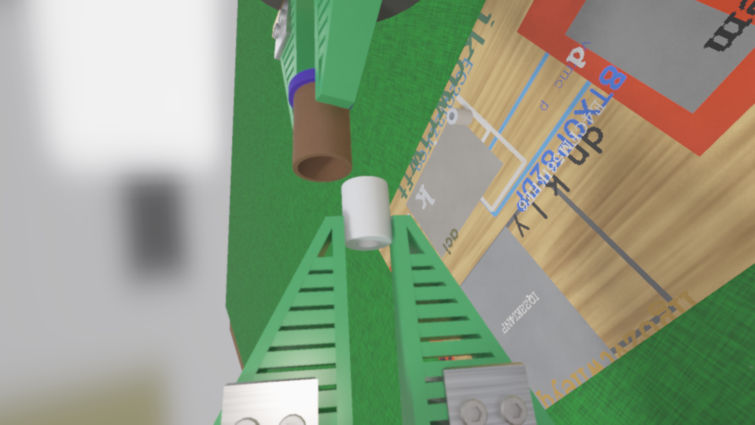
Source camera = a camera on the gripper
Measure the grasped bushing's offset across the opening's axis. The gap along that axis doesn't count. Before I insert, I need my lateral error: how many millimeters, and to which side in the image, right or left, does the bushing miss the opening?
10.7 mm, right
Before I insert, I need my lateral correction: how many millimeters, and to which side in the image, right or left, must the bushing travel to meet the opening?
10.7 mm, left
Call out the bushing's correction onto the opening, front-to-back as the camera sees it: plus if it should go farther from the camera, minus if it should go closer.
+0.8 mm
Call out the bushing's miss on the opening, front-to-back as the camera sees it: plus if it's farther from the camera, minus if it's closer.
-0.8 mm
